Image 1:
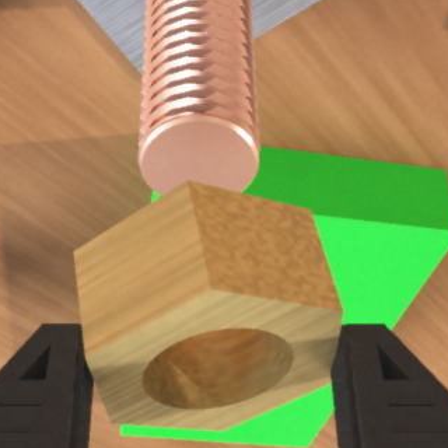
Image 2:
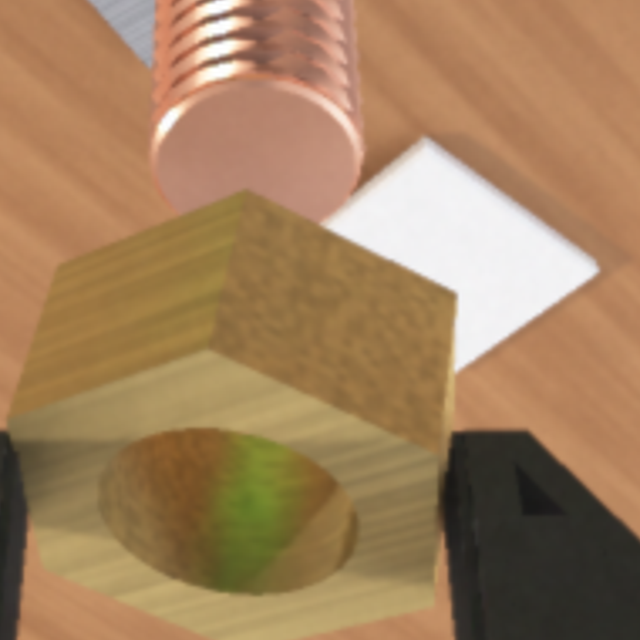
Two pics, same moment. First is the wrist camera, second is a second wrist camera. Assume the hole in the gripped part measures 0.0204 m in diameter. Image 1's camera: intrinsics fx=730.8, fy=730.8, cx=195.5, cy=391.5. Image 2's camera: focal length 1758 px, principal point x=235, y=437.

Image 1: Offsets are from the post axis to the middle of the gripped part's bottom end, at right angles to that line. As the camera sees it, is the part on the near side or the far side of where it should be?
the near side
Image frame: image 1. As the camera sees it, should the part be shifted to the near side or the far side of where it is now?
the far side
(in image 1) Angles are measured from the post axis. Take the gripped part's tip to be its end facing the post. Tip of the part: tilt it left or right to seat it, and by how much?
Right by 10°
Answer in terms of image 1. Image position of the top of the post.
x=198, y=166
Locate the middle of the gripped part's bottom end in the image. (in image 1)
x=197, y=271
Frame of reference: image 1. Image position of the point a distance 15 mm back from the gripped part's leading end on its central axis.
x=215, y=359
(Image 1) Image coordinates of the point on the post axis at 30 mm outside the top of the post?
x=199, y=321
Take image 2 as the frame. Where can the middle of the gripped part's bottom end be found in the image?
x=261, y=356
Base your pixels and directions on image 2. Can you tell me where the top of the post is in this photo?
x=255, y=167
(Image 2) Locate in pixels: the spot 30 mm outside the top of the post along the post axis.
x=258, y=416
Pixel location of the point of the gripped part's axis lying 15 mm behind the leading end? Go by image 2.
x=231, y=496
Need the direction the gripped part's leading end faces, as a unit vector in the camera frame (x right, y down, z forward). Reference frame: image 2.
[0.17, -0.75, 0.64]
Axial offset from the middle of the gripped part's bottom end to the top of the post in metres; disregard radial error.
0.022 m
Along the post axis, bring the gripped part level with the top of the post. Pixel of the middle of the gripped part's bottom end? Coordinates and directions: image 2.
x=259, y=178
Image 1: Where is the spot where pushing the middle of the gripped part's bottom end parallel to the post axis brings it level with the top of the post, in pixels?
x=196, y=160
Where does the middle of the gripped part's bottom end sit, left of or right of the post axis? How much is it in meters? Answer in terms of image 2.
0.000 m
